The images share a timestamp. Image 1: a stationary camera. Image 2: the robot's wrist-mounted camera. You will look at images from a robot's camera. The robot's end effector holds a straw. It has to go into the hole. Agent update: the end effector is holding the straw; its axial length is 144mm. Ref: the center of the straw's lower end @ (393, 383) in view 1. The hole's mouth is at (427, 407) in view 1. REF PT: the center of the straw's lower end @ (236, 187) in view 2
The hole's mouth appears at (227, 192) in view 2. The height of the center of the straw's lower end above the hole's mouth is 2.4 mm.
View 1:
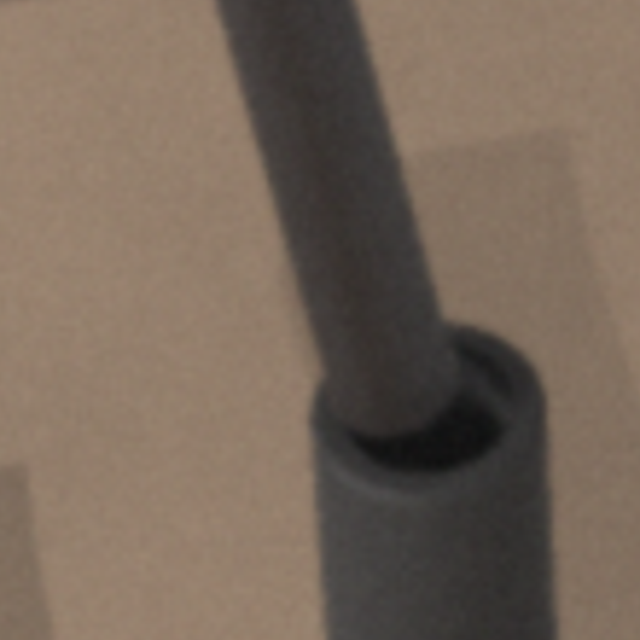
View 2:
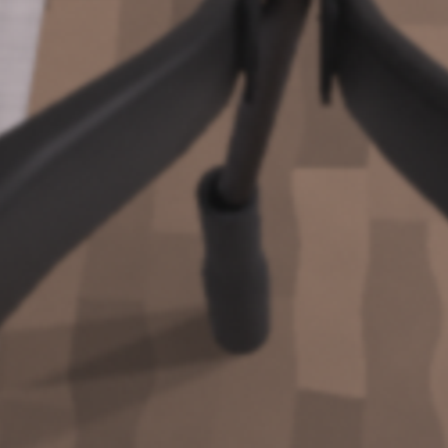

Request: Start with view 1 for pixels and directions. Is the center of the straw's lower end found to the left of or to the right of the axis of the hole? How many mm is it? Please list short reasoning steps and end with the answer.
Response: Bottom at (393, 383), hole at (427, 407)
Gap along the axis ≈ 2.4 mm
Pushed straight in, it lands at (395, 412)
Its miss has a component of 32.5 px to the left
Scale that way ≈ 19.53 px/mm
Offset = 32.5 / 19.53 = 1.7 mm
So: 1.7 mm left
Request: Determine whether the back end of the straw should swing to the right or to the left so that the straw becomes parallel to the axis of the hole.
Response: Right
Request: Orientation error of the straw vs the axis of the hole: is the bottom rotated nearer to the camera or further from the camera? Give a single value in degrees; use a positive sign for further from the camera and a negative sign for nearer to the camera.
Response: 2
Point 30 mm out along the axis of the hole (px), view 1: (405, 25)
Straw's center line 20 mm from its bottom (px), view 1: (327, 148)
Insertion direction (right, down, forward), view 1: [-0.07, 0.73, 0.68]
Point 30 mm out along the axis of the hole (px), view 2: (221, 124)
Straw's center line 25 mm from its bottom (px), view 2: (252, 130)
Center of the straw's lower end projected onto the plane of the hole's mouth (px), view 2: (236, 192)
